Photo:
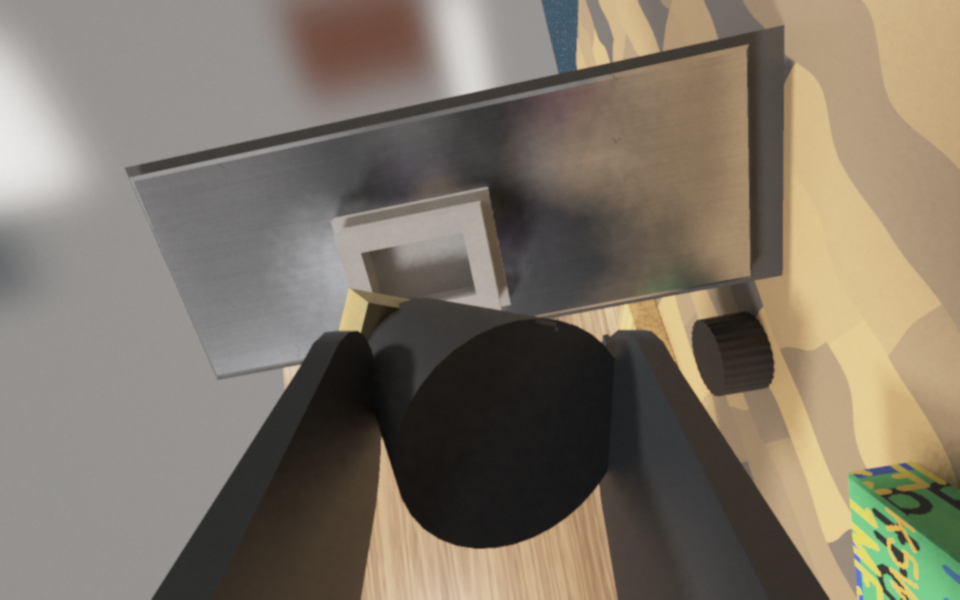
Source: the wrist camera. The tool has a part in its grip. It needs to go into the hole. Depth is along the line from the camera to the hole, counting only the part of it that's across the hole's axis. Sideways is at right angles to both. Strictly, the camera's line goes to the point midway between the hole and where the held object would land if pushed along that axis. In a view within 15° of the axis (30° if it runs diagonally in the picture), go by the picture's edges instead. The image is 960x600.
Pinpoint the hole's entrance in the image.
(419, 274)
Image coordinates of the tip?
(405, 339)
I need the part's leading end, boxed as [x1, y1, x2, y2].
[330, 289, 471, 383]
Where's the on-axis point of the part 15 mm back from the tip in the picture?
(453, 378)
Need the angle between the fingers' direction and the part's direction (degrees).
36
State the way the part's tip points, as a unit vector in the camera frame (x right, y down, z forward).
[-0.49, -0.21, 0.85]
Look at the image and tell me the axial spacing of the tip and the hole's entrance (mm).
34.0
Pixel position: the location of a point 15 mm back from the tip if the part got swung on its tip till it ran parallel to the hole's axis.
(385, 399)
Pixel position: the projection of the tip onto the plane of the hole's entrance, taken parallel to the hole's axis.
(429, 267)
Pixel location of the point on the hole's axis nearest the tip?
(390, 349)
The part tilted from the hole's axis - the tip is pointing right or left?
left
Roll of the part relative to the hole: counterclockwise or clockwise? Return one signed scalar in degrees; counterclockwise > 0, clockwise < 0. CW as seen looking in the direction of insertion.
-30
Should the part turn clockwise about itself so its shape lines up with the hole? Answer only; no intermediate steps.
no
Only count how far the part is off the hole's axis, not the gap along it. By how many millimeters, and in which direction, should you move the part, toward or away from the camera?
2.1 mm away from the camera
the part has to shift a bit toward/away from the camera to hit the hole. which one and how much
away, 2.1 mm
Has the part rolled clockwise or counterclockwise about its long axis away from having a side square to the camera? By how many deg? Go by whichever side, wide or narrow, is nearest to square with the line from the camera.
28 degrees counterclockwise
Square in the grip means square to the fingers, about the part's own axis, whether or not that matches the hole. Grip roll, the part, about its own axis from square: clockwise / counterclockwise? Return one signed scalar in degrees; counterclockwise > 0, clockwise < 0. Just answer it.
-18
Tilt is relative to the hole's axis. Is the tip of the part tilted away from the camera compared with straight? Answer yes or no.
yes
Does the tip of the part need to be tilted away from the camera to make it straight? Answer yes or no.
no
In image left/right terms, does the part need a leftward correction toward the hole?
Yes
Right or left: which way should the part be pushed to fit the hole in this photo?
It should be pushed to the left.
